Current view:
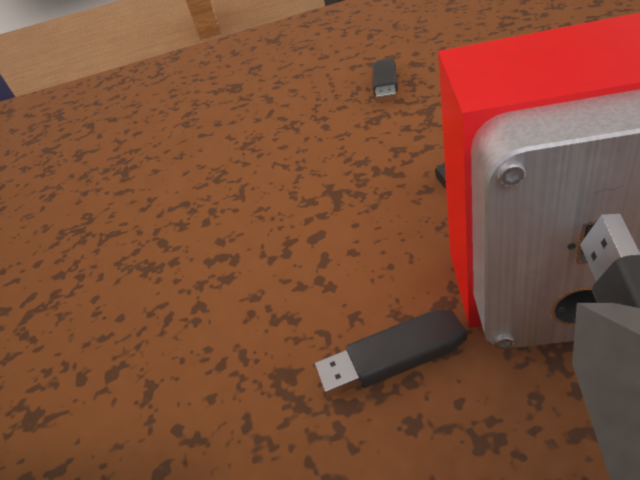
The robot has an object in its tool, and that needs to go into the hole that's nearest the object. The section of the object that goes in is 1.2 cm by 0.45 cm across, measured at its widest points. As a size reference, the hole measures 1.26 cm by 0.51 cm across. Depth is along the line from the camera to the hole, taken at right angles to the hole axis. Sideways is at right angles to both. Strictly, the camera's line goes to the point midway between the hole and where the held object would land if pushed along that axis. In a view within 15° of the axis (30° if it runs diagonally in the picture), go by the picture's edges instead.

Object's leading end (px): x=599, y=229
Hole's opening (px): x=593, y=242
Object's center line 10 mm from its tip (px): x=615, y=265
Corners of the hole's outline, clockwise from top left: x=586, y=225, x=607, y=222, x=599, y=258, x=579, y=261
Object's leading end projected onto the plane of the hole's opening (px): x=592, y=217
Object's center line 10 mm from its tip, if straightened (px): x=616, y=258
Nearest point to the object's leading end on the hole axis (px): x=599, y=254

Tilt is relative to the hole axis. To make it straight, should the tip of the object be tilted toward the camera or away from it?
The tip should be tilted 14° away from the camera.

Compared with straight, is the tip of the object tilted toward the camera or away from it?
The tip is tilted 14° toward the camera.

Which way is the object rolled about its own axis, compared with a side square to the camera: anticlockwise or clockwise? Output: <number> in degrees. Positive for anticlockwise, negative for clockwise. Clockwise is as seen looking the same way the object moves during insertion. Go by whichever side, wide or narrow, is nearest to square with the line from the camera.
-36

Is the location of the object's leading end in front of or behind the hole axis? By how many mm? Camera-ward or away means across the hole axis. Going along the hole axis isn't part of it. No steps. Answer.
8.2 mm in front

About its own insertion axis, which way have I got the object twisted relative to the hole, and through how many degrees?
Clockwise, through 11 degrees.

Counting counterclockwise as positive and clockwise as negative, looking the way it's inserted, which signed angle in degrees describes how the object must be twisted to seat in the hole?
11°

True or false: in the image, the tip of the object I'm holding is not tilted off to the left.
True
